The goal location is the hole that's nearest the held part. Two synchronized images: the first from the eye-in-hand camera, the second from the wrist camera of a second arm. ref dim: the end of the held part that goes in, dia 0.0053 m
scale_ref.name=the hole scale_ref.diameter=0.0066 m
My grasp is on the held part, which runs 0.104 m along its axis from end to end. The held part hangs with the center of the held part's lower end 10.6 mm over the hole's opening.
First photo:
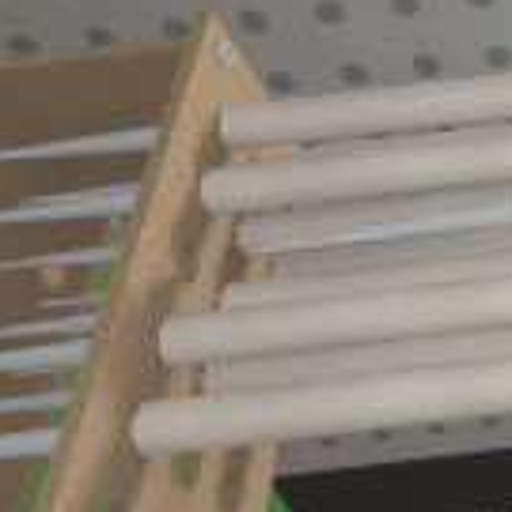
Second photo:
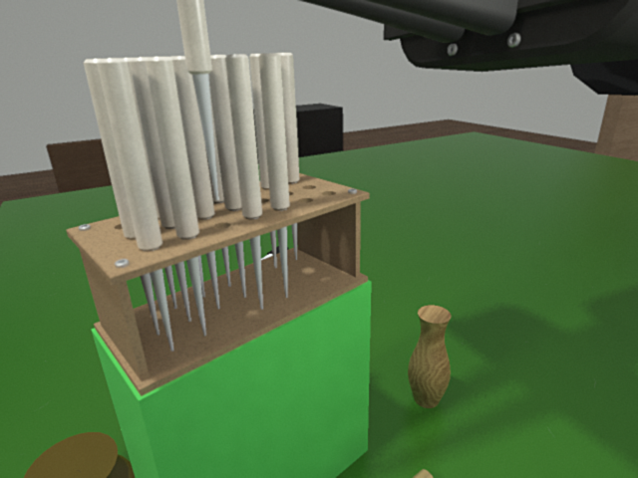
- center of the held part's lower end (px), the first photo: [254, 251]
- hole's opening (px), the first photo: [187, 263]
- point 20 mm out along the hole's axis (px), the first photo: [313, 248]
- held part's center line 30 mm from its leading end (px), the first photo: [440, 222]
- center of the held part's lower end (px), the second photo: [217, 199]
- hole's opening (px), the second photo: [222, 225]
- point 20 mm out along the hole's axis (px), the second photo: [215, 174]
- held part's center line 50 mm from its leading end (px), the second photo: [197, 53]
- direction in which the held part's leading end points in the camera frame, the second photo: [0.02, 0.90, 0.44]
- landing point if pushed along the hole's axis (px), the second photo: [220, 226]
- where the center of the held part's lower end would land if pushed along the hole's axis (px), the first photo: [188, 259]

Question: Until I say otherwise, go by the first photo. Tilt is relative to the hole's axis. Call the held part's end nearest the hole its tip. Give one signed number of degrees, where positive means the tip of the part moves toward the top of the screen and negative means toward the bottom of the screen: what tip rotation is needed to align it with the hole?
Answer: 2

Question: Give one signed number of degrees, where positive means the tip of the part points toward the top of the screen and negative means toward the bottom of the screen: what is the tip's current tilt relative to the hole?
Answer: -2

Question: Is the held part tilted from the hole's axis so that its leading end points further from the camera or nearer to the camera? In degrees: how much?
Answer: further, 1°

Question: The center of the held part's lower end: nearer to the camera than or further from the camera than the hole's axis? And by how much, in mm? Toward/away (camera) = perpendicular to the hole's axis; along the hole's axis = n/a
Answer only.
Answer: 0 mm
